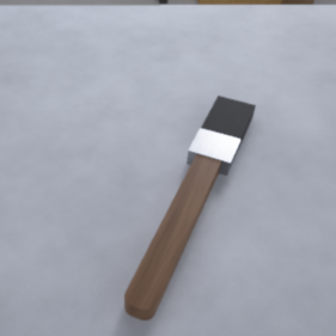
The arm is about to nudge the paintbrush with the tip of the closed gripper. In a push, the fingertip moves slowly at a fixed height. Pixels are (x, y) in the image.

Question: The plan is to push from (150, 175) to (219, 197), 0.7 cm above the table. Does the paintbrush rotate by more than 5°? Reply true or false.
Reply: true
